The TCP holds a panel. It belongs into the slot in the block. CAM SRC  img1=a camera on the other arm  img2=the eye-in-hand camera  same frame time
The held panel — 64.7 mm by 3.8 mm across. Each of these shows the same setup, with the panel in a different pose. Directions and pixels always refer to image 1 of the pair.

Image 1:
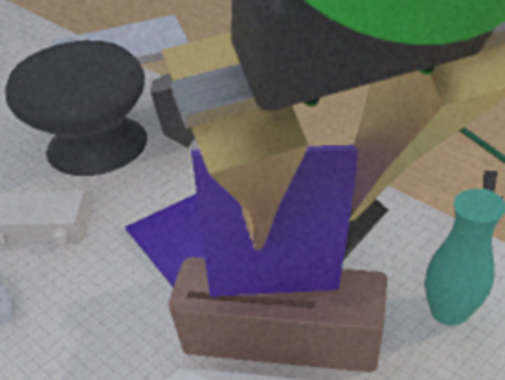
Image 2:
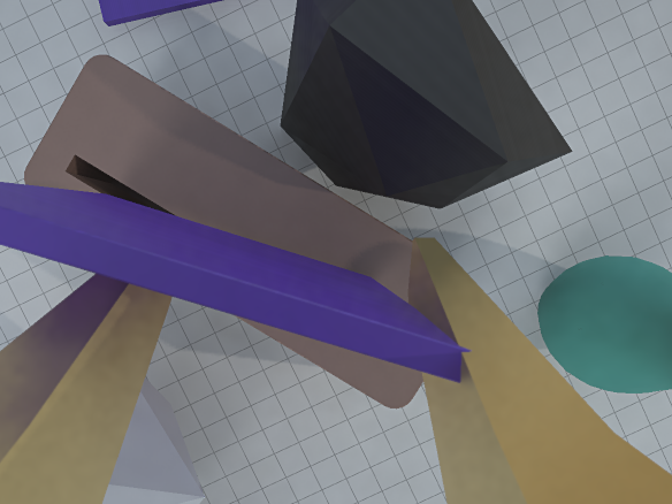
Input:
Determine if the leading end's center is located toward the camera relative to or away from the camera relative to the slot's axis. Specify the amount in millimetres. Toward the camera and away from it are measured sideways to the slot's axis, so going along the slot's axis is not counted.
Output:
1 mm away

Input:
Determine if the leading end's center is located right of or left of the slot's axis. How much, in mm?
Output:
13 mm right

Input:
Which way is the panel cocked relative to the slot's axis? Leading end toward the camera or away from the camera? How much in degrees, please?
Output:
1 degree away

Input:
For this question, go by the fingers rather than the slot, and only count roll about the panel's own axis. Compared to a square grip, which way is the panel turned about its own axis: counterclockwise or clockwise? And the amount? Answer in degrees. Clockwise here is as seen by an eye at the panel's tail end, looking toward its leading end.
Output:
17 degrees clockwise

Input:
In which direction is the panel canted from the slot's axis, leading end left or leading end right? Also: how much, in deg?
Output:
4 degrees left
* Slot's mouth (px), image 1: [250, 299]

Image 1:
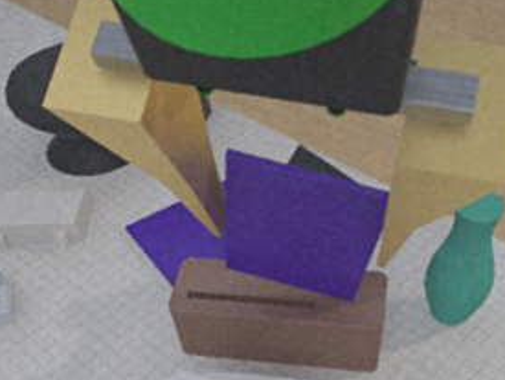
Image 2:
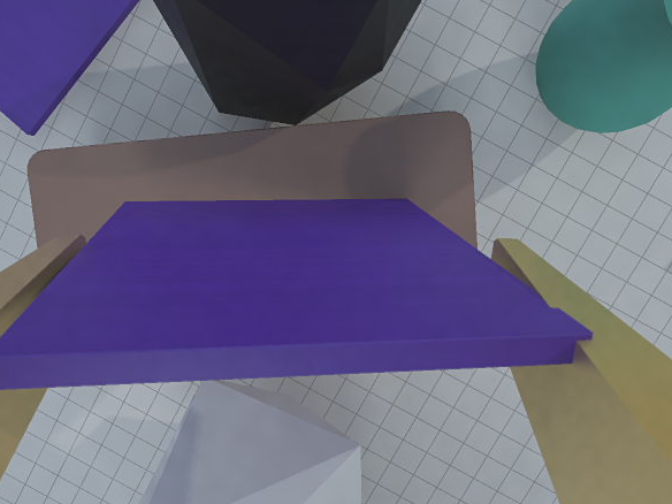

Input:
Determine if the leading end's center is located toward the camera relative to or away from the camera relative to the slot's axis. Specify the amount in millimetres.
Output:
3 mm away

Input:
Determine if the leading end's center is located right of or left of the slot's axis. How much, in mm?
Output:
21 mm right

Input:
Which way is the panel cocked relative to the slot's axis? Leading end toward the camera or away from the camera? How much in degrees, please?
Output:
15 degrees away

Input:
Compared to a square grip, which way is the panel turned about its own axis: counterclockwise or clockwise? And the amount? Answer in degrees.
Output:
0 degrees

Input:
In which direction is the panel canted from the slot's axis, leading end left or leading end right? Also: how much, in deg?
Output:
6 degrees left
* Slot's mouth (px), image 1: [250, 299]

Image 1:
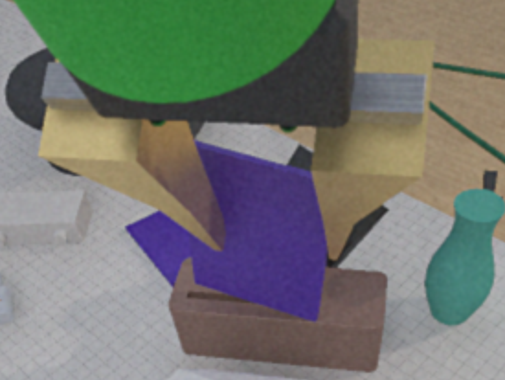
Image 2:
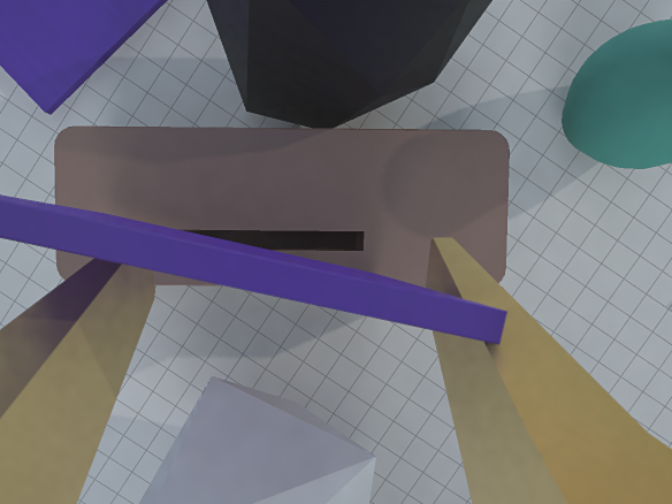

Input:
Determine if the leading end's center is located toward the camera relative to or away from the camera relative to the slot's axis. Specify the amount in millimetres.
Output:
4 mm toward

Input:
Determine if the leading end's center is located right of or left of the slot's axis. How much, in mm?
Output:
3 mm right

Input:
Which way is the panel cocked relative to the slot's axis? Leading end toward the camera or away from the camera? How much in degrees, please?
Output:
1 degree away

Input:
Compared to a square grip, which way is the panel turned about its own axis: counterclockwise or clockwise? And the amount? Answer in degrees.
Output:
12 degrees clockwise

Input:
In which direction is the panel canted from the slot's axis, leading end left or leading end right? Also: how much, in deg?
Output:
5 degrees left
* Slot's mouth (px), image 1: [250, 299]
